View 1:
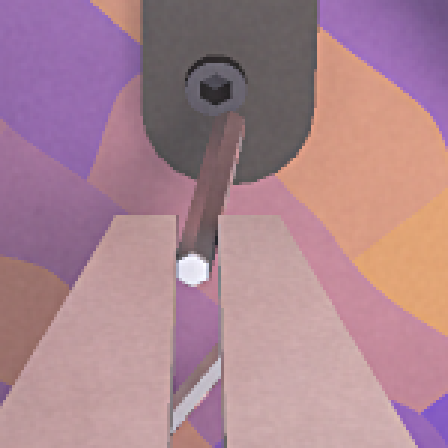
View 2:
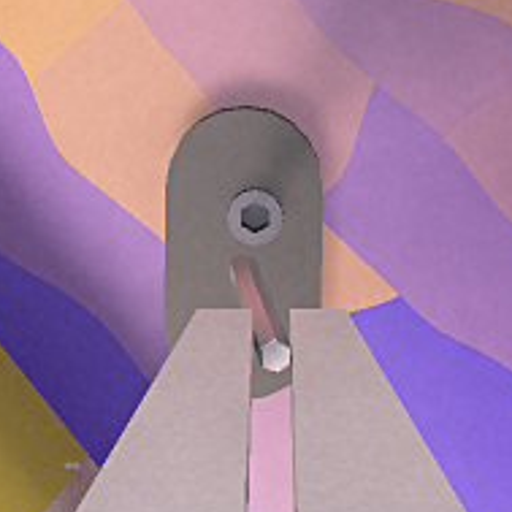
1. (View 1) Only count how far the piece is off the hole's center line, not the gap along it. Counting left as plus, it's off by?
-1.4 mm

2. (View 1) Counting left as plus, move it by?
1.4 mm

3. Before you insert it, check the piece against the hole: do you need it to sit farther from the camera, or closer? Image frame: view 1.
Farther

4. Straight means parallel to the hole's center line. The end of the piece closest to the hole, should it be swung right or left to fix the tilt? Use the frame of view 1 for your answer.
It should be swung left.

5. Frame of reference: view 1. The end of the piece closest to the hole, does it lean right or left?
It leans right.

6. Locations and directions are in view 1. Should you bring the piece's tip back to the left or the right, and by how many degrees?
The left, 7°

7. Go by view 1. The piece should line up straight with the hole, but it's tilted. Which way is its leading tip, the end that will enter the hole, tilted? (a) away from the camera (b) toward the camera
a

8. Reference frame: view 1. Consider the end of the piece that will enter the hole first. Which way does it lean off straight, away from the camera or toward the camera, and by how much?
Away from the camera, 6°
